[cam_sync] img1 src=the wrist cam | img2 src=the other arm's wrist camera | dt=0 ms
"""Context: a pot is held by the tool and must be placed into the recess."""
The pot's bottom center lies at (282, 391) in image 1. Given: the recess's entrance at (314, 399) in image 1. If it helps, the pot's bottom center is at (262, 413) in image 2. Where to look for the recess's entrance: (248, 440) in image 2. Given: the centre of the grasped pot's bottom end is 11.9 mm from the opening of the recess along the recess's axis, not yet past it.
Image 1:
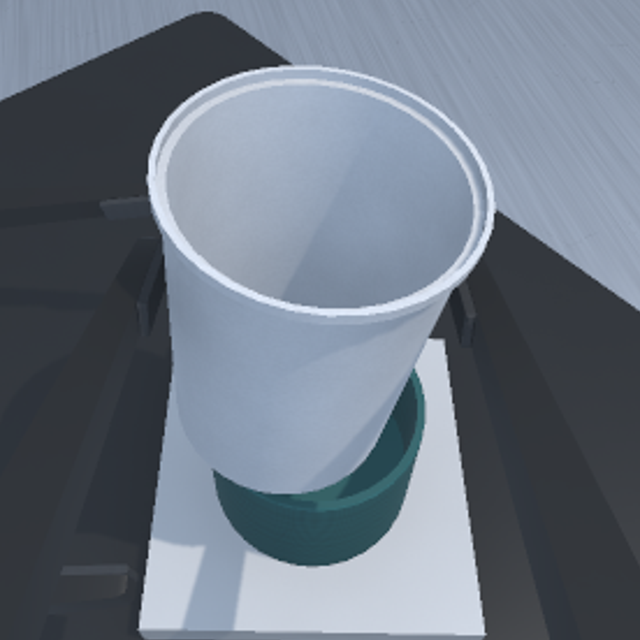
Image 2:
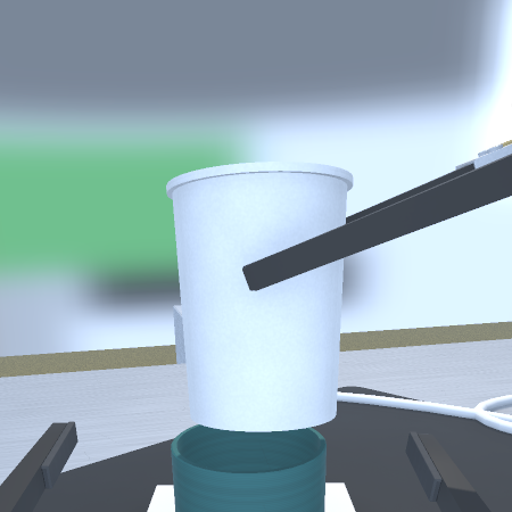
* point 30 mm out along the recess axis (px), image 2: (246, 350)

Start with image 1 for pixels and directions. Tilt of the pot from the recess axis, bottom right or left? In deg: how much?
5.7 degrees left

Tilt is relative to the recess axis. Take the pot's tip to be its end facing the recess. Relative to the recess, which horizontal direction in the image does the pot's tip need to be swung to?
Right
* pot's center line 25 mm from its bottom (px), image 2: (261, 330)
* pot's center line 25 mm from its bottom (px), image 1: (294, 324)
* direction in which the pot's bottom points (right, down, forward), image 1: [-0.10, 0.67, 0.74]
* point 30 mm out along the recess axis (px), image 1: (318, 324)

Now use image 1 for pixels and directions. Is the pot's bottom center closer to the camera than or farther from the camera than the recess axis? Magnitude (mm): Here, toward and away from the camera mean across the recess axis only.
4.8 mm closer

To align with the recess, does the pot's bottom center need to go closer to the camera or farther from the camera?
farther
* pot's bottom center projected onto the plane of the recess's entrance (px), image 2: (263, 449)
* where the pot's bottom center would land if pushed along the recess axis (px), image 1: (282, 417)
